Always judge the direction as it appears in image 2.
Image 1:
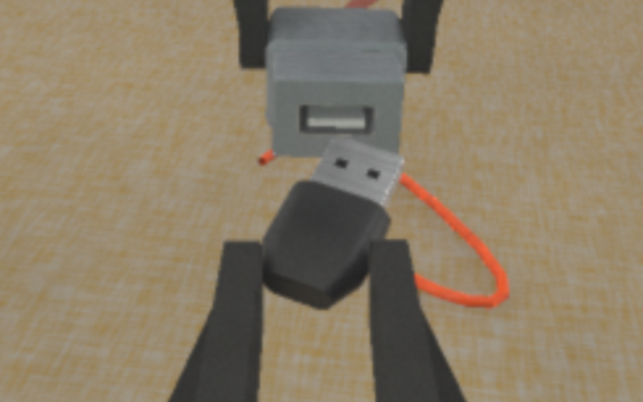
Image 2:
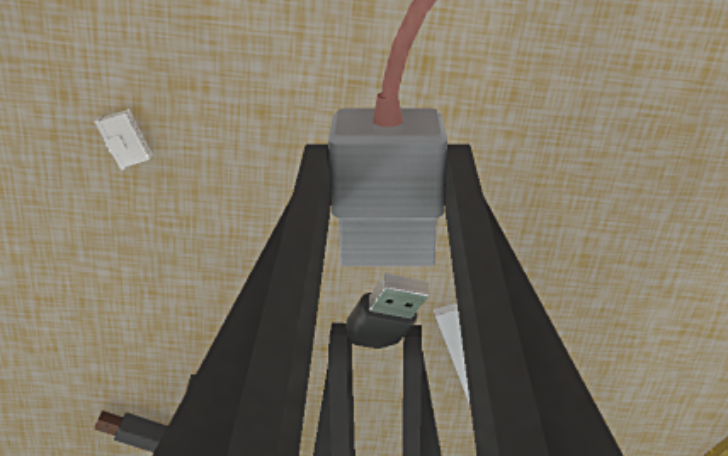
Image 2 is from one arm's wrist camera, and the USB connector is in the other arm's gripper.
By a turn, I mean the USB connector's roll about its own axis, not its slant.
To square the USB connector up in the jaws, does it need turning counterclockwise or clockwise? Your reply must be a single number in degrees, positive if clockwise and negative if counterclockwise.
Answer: 3.4
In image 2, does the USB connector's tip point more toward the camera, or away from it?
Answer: Toward
